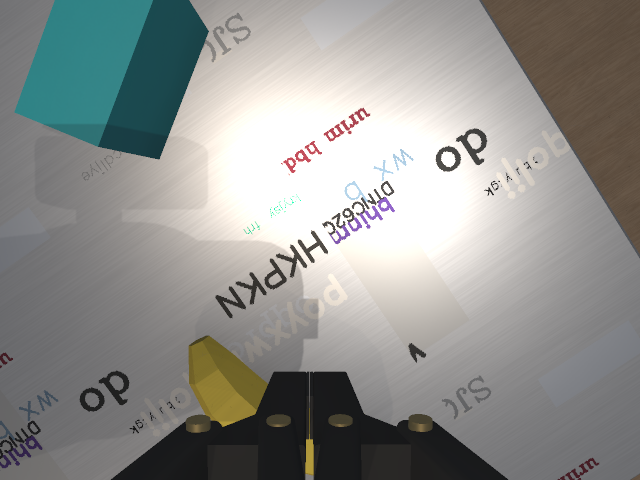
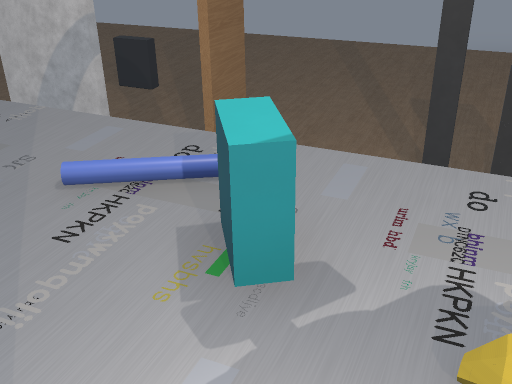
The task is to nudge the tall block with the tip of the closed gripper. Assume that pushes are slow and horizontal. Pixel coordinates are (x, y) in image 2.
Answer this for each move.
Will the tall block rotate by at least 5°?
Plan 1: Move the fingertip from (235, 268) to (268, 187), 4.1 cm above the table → Yes.
